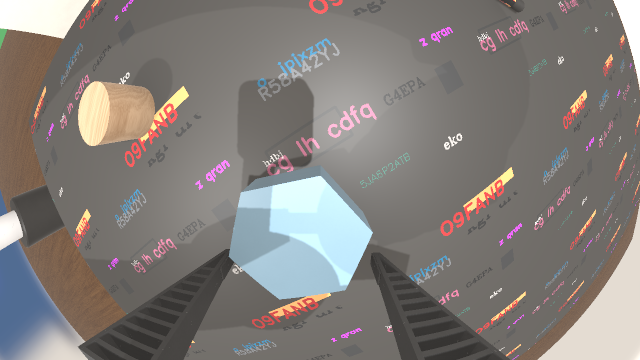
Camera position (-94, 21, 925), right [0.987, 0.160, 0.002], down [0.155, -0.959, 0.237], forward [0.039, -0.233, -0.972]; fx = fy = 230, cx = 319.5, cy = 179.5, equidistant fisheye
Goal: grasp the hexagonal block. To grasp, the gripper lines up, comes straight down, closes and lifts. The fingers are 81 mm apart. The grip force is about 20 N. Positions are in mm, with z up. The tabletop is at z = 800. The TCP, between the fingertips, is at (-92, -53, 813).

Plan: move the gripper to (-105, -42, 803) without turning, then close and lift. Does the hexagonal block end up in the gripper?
No.
